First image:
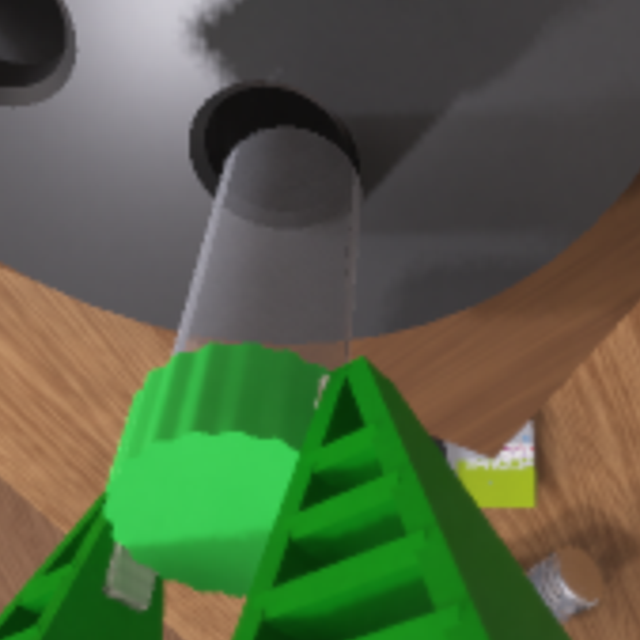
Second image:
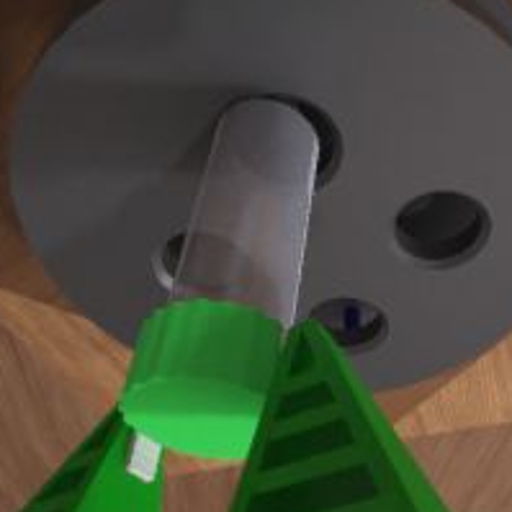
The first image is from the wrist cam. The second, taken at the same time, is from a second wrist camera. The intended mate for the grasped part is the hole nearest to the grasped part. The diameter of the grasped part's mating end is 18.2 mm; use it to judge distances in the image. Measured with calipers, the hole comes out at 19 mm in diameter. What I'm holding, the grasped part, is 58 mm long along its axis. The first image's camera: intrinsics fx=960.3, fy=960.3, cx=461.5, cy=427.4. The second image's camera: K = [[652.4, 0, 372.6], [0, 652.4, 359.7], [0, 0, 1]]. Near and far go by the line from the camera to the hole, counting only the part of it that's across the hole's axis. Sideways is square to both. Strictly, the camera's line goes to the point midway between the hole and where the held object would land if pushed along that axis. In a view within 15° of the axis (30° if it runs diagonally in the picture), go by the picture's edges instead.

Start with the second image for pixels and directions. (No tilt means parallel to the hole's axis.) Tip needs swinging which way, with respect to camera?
Away from the camera.

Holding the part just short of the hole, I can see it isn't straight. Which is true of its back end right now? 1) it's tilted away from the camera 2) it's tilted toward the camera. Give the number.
1

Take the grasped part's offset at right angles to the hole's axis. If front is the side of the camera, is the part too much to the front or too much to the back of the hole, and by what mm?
Too much to the front, 2.6 mm.

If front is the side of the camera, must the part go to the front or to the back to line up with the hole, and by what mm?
To the back, 2.6 mm.

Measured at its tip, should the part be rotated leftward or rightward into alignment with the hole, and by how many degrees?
Leftward, 3°

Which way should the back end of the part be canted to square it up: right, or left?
It should be canted right.
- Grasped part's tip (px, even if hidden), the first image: [292, 187]
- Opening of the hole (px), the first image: [274, 159]
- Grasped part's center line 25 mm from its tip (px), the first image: [273, 299]
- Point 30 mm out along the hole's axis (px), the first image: [232, 308]
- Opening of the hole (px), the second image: [283, 148]
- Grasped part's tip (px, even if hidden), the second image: [269, 140]
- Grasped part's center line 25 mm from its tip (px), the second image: [247, 239]
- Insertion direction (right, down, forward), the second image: [-0.02, -0.79, 0.61]
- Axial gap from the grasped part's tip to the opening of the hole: 2.0 mm
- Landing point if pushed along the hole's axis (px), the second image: [270, 133]
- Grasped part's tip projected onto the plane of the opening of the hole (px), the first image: [295, 179]
